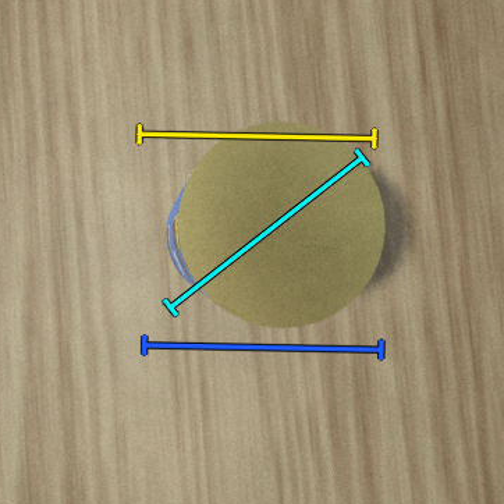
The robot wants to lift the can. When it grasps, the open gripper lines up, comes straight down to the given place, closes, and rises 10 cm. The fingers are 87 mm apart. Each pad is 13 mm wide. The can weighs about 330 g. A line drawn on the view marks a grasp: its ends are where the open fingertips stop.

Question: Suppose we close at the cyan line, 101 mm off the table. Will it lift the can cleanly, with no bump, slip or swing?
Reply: Yes.
